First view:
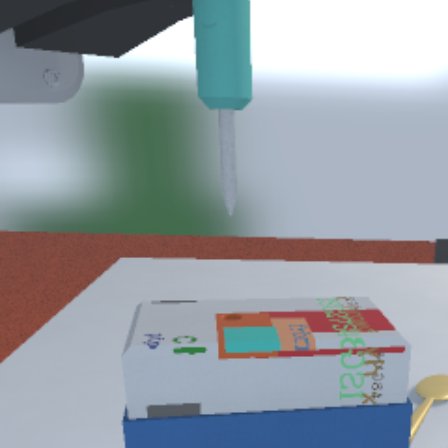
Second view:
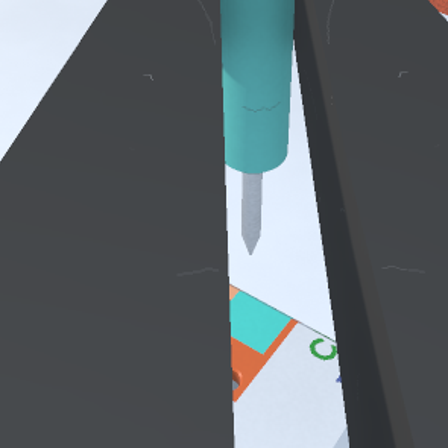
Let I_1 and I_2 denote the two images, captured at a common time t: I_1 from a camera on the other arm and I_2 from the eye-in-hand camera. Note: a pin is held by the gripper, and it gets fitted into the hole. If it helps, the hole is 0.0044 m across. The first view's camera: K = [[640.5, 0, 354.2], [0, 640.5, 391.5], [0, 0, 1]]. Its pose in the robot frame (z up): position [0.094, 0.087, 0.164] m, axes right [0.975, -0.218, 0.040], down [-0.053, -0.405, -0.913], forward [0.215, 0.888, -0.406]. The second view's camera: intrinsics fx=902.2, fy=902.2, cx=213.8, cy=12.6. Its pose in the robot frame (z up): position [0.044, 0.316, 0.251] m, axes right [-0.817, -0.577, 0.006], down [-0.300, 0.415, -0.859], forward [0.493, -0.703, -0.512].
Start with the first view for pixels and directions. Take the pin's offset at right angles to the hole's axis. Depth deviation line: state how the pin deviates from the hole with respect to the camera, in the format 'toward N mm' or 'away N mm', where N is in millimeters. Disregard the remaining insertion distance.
toward 6.5 mm
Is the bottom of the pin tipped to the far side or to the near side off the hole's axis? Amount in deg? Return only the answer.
Near side, 2 degrees
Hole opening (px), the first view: x=231, y=316
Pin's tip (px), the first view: x=230, y=215
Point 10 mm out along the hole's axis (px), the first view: x=230, y=274
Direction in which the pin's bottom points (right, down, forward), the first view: [-0.03, 0.92, 0.38]
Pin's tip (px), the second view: x=250, y=254
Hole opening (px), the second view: x=227, y=378
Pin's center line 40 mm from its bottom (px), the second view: x=255, y=51
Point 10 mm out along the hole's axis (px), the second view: x=228, y=339
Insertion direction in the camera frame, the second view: [-0.01, 0.86, 0.51]
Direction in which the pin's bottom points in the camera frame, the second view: [0.01, 0.85, 0.53]
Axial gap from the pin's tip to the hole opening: 23.9 mm
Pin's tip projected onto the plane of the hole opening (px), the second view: x=246, y=352
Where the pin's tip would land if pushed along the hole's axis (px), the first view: x=234, y=325
